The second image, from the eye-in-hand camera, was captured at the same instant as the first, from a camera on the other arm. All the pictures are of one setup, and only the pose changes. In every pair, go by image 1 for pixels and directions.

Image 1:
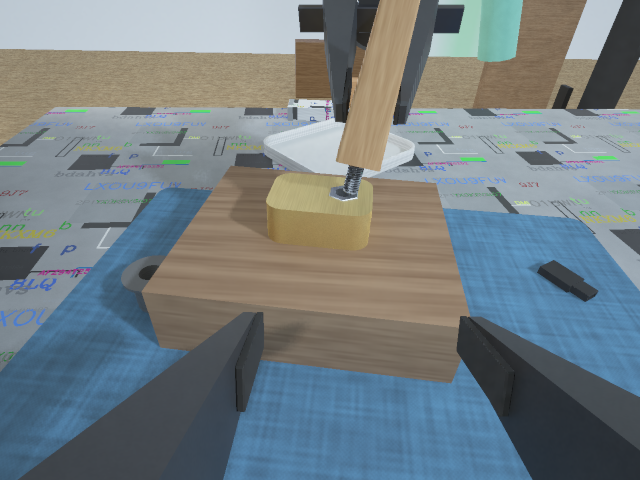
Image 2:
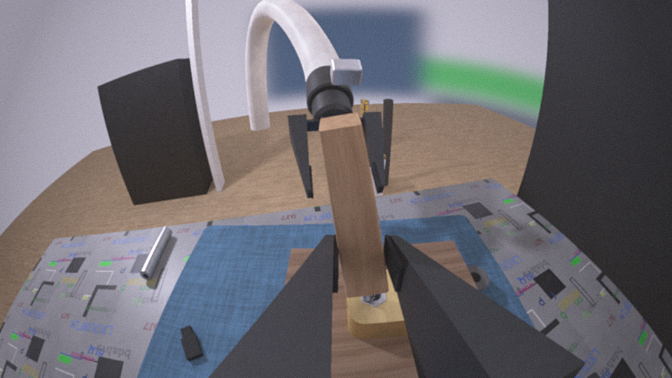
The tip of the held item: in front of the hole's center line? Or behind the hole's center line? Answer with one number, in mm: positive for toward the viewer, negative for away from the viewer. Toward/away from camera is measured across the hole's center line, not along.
-0.9

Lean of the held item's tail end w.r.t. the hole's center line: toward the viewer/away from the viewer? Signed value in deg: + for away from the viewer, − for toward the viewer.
3.2

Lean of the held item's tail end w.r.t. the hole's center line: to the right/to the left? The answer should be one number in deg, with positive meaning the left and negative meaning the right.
-8.5
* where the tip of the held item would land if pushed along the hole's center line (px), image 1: (350, 192)
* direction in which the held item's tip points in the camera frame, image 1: [-0.19, 0.81, 0.56]

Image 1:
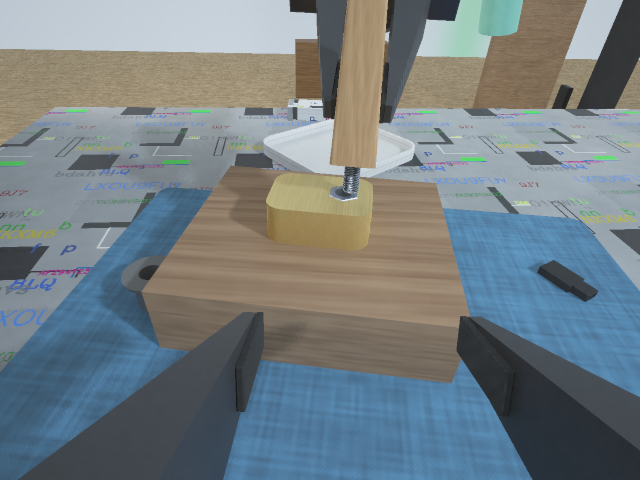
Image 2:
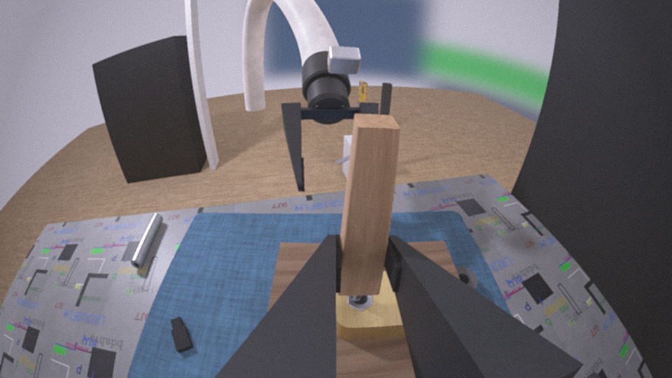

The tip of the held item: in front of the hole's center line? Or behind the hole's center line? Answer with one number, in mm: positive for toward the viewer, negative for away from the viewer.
1.0

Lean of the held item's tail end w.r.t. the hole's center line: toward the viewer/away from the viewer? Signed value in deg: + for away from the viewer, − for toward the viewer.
0.0

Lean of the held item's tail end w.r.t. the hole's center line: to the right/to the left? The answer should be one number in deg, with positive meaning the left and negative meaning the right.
0.0
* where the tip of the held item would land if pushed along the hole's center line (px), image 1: (350, 193)
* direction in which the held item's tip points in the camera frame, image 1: [-0.03, 0.80, 0.60]

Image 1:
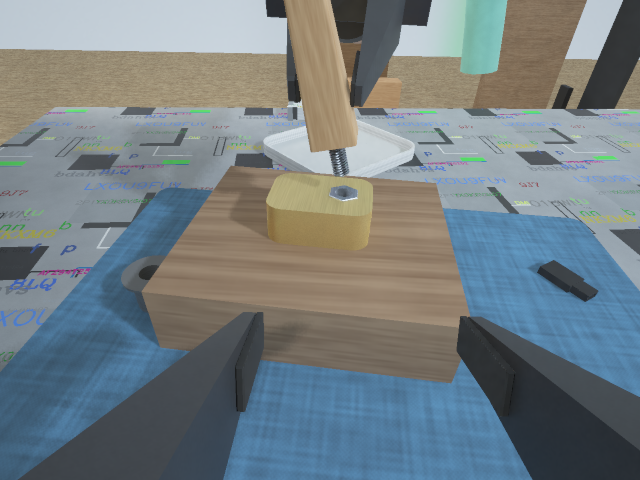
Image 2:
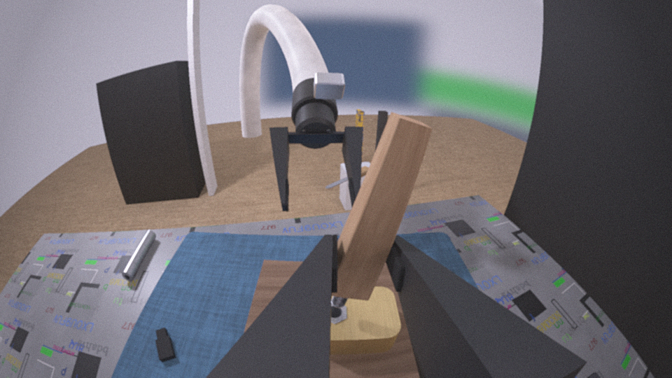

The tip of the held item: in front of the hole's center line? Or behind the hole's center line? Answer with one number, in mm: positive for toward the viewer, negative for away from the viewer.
-0.7

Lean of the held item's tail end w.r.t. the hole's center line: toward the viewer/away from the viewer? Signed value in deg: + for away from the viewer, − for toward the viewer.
-1.5

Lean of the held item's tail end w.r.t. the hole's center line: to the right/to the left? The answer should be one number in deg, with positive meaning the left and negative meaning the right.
13.8
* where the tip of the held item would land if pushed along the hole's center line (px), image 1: (340, 191)
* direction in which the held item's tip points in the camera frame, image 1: [0.21, 0.78, 0.59]

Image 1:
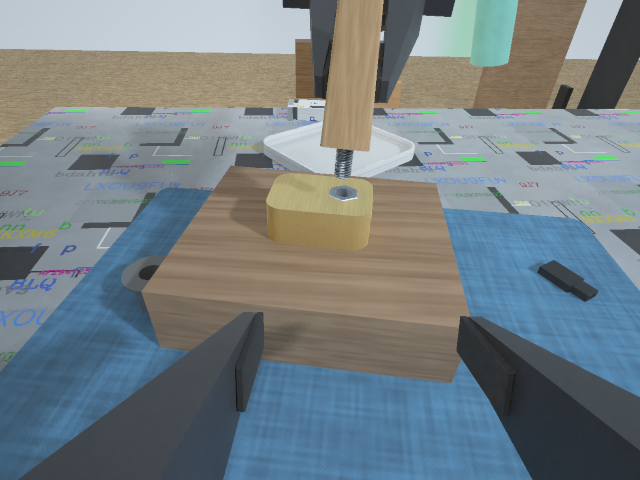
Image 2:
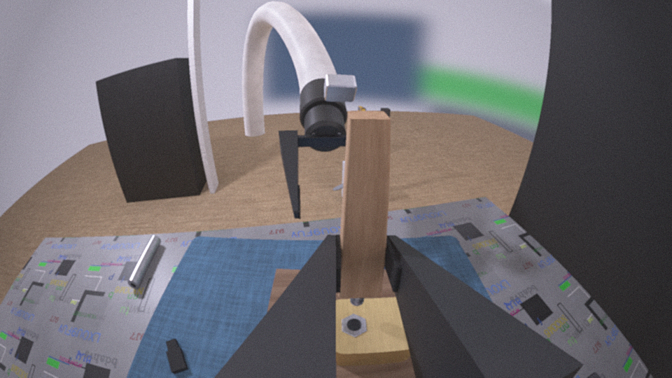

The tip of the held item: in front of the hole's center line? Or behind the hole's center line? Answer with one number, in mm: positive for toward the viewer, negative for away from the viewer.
10.1

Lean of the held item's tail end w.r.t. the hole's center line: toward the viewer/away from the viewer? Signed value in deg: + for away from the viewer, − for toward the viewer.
0.0

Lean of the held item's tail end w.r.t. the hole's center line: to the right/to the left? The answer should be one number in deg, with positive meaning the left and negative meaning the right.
-1.7
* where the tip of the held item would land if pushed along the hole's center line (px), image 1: (340, 200)
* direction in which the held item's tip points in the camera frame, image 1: [-0.06, 0.80, 0.60]

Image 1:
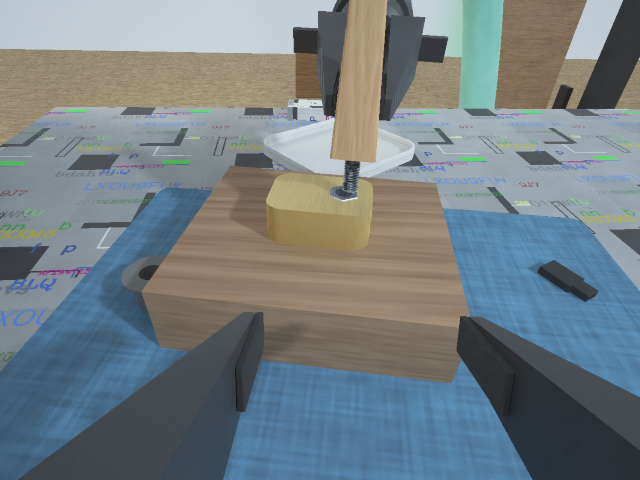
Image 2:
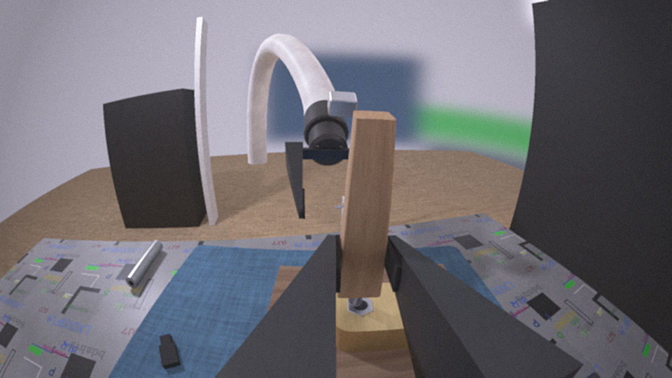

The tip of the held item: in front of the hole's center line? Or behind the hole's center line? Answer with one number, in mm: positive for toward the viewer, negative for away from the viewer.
1.5

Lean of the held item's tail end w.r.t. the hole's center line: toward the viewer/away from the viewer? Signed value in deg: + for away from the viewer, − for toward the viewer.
9.5

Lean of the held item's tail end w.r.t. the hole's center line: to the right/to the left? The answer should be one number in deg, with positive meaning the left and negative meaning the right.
-0.5
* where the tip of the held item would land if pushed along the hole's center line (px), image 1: (349, 194)
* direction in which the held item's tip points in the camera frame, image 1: [-0.06, 0.89, 0.46]
